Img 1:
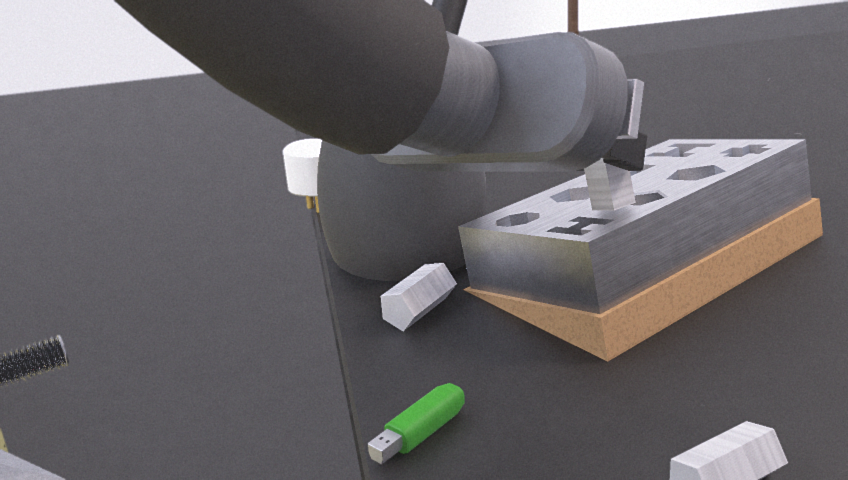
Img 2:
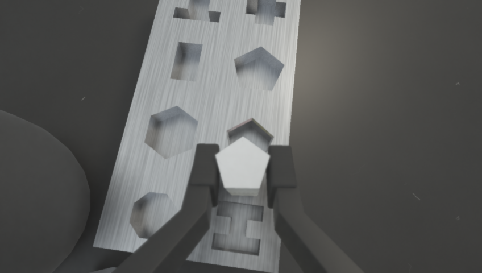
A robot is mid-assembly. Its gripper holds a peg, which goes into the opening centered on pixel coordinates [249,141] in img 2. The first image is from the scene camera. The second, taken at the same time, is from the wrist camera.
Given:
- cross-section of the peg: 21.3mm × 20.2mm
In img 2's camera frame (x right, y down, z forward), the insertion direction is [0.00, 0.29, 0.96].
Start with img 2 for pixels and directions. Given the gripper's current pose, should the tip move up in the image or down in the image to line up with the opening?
up

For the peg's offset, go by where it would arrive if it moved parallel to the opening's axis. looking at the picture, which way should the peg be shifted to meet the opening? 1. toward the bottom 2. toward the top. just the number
2

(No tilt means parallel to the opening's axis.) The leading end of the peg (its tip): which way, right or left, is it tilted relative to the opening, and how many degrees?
Right, 2°

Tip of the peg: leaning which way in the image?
Right

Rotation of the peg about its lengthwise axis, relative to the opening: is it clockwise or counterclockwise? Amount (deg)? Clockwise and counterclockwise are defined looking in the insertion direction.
6 degrees counterclockwise

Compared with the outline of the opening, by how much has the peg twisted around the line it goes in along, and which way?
Anticlockwise, 6°.
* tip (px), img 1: [613, 204]
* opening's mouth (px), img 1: [641, 198]
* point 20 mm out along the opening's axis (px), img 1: [635, 160]
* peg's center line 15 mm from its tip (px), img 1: [608, 175]
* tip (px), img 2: [244, 178]
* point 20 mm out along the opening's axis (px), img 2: [250, 130]
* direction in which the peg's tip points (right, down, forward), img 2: [0.04, 0.29, 0.96]
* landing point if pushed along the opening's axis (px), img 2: [244, 178]
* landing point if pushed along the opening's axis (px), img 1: [614, 210]

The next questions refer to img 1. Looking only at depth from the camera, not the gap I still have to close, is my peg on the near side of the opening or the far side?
It's on the near side.
